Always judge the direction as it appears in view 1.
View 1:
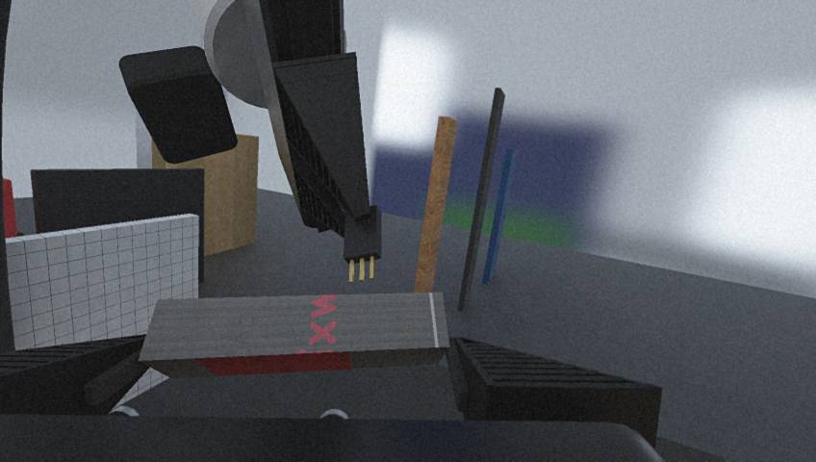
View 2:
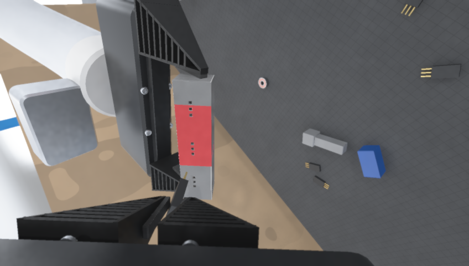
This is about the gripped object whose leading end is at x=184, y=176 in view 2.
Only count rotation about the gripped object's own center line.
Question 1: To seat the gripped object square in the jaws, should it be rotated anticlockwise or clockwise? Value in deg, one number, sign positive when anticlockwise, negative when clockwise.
-23

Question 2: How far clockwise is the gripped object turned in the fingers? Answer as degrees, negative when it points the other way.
-23
